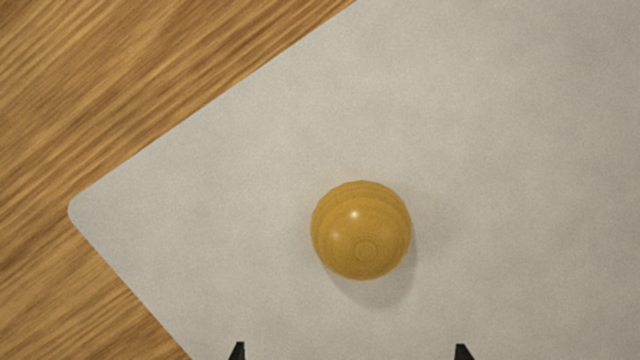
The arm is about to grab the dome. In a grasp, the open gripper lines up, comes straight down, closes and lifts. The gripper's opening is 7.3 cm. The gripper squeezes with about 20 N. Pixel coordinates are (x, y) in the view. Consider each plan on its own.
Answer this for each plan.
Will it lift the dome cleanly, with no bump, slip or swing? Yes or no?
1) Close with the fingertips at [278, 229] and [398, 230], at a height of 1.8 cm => No
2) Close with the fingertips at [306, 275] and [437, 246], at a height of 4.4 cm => No
